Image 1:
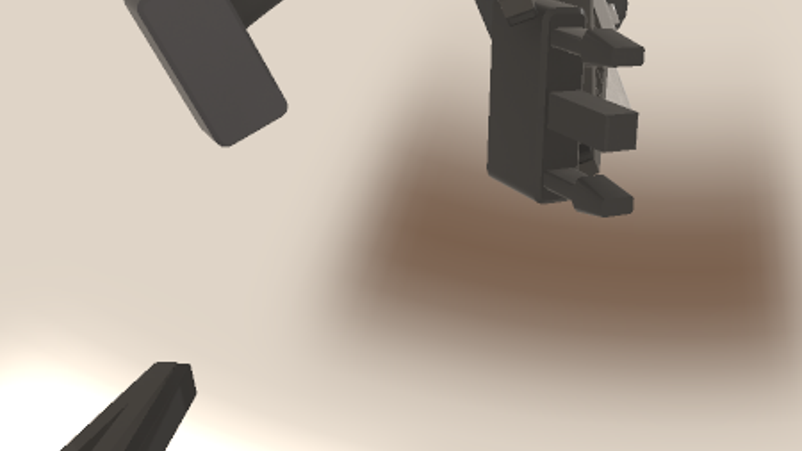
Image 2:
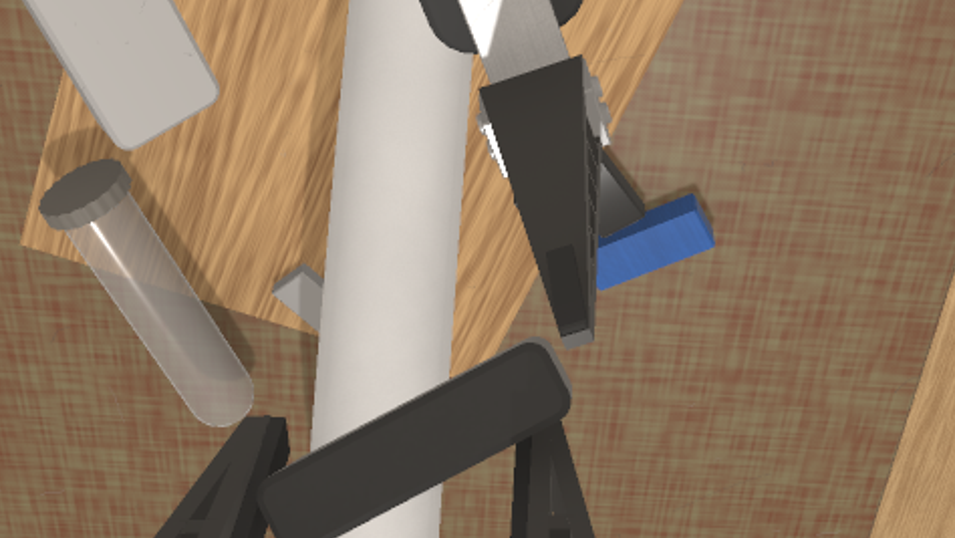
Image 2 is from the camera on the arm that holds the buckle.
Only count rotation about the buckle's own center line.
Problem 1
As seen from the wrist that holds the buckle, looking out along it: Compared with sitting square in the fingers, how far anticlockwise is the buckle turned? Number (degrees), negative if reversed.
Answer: 27
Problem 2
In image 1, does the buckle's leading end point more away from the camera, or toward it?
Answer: Toward
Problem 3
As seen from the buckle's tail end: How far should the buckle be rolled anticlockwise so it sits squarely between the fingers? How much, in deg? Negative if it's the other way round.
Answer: -27
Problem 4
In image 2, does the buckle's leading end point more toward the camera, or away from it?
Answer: Away
